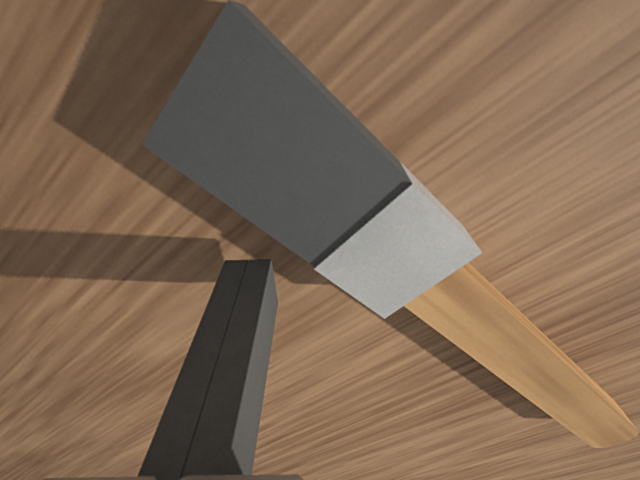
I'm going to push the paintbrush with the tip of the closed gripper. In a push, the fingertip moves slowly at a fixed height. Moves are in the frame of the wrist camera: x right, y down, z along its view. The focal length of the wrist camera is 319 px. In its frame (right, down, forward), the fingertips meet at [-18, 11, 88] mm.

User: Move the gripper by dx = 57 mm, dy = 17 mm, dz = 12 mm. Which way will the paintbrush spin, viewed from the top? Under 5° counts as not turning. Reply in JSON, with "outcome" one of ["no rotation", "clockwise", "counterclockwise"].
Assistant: {"outcome": "no rotation"}

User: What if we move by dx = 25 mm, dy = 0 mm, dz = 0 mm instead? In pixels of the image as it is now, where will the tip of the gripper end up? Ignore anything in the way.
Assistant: [344, 280]
